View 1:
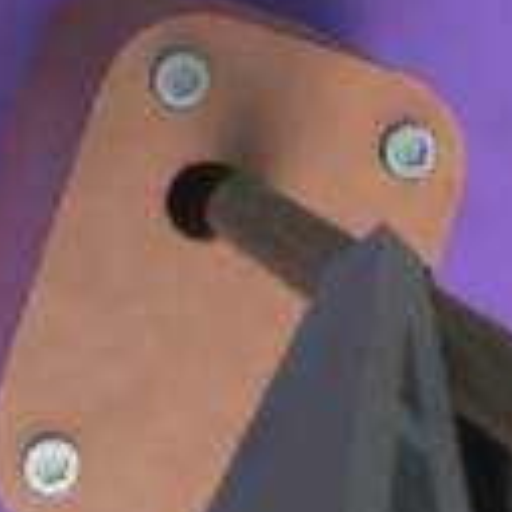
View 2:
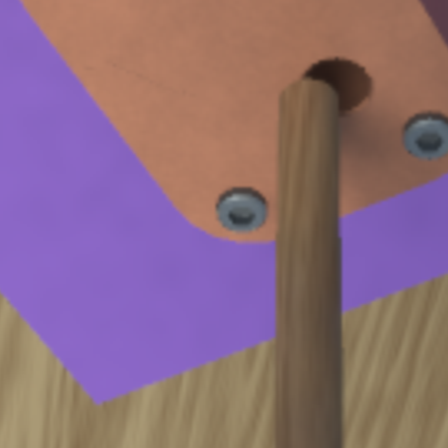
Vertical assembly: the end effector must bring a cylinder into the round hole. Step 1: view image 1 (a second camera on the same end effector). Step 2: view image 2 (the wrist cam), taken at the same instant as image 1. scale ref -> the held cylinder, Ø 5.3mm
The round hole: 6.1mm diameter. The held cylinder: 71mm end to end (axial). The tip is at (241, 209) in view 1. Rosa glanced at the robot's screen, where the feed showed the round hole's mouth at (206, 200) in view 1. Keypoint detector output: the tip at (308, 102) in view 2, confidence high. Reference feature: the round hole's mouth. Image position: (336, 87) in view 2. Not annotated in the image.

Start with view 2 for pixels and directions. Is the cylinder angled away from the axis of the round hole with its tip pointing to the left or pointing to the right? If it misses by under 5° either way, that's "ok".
ok

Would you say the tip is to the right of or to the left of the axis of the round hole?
Left

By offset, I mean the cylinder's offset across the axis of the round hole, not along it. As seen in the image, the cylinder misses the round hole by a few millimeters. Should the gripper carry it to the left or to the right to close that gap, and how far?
To the right, 2 mm

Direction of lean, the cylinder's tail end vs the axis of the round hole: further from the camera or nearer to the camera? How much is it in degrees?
Further, 2°

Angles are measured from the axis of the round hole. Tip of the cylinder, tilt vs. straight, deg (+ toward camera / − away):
2°

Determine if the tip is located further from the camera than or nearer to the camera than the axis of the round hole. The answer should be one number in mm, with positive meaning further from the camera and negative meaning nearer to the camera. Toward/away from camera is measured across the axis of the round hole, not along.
1
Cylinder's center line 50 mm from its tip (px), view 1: (448, 346)
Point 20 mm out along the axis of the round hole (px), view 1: (264, 253)
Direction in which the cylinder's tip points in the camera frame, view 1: [-0.31, -0.05, 0.95]
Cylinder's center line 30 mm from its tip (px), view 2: (308, 360)
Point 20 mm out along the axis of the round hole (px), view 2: (339, 246)
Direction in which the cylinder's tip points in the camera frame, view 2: [0.00, -0.69, 0.72]
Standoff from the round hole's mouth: 0 mm
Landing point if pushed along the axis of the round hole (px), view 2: (308, 100)
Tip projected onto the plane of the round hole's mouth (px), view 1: (240, 209)

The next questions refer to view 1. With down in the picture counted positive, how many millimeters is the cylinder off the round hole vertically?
1 mm

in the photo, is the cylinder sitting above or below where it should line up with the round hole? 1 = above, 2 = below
2
